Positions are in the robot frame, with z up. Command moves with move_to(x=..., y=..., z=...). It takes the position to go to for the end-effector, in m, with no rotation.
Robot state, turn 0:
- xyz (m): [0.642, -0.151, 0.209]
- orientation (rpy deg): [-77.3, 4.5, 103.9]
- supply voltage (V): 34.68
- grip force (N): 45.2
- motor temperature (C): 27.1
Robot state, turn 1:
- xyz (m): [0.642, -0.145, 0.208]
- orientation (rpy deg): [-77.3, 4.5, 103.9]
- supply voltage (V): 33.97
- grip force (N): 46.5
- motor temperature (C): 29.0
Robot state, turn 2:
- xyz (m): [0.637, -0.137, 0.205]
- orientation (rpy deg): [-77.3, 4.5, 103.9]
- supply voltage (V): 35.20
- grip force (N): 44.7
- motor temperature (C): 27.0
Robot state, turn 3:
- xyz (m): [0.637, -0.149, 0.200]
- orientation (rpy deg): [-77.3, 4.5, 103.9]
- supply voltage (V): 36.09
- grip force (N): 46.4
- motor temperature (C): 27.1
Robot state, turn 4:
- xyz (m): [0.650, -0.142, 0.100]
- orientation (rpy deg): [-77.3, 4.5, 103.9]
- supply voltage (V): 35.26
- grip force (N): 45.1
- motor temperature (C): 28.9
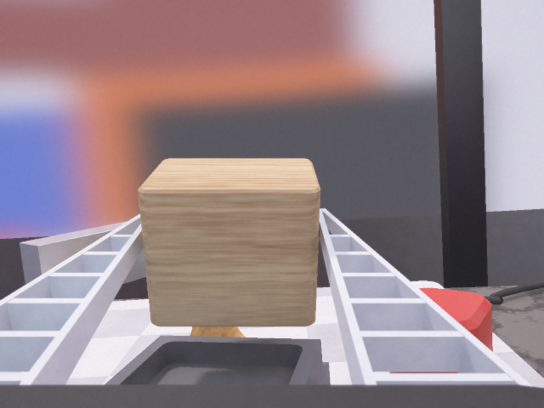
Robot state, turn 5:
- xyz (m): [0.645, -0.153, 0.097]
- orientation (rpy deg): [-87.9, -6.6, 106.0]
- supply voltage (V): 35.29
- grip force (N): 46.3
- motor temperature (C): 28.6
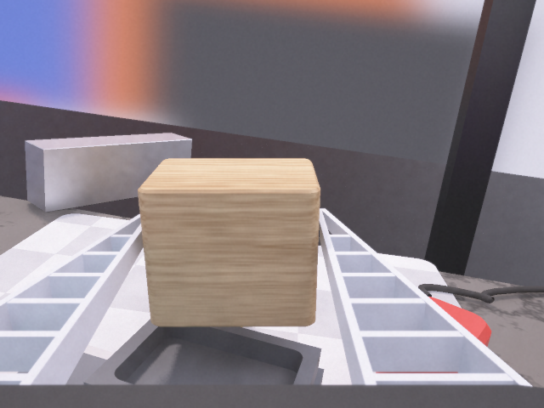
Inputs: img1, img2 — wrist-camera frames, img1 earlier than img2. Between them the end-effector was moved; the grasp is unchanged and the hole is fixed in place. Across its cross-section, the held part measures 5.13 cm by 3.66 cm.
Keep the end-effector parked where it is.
move_to(x=0.645, y=-0.153, z=0.097)
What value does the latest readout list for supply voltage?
35.29 V
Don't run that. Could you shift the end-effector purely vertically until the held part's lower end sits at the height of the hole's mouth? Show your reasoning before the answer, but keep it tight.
Now at [0.645, -0.153, 0.097]
Move by [0.000, 0.000, -0.016]
x: 0.645 + 0.000 = 0.645
y: -0.153 + 0.000 = -0.153
z: 0.097 - 0.016 = 0.081
Answer: move_to(x=0.645, y=-0.153, z=0.081)
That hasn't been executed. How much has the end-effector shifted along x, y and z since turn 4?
[-0.005, -0.011, -0.003]
